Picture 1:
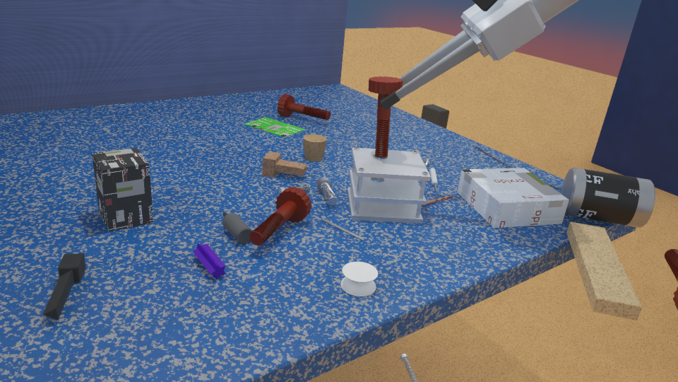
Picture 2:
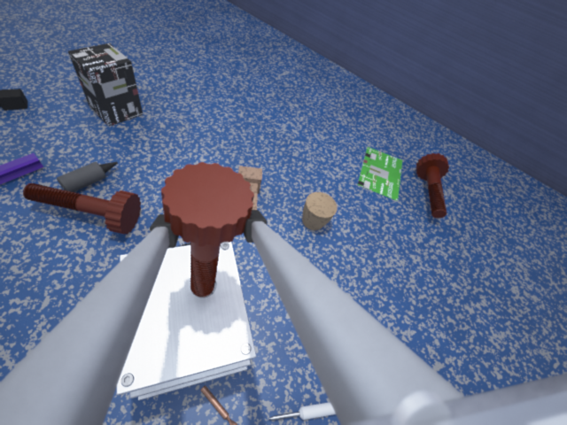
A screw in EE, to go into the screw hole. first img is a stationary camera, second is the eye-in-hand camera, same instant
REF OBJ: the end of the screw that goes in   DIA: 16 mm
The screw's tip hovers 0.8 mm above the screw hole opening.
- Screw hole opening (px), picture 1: [380, 156]
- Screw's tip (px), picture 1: [381, 156]
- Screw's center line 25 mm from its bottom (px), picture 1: [382, 135]
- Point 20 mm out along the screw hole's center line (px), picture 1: [382, 140]
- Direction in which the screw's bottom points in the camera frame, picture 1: [-0.03, 0.93, 0.37]
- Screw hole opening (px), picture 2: [203, 285]
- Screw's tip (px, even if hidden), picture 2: [202, 286]
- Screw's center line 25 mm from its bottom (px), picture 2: [203, 268]
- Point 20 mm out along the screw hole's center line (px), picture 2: [202, 273]
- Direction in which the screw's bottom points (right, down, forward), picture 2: [-0.22, 0.62, 0.75]
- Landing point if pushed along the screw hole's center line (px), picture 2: [202, 286]
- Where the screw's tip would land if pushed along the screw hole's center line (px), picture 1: [381, 156]
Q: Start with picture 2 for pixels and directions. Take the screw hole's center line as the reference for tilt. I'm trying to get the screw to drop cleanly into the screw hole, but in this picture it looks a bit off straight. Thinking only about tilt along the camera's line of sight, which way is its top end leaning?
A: Away from the camera
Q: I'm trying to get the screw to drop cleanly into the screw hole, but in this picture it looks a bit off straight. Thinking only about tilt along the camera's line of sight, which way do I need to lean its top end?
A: Toward the camera
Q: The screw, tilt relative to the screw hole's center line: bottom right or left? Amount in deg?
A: 3° left
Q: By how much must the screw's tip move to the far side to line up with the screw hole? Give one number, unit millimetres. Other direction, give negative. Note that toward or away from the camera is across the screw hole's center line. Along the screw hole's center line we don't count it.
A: 1.0
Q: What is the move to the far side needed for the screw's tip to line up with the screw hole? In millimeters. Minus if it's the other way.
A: 1.0
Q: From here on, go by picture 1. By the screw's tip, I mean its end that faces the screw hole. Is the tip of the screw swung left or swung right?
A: It's swung right.
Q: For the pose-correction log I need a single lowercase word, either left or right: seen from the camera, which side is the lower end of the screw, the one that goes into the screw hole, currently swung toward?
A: right
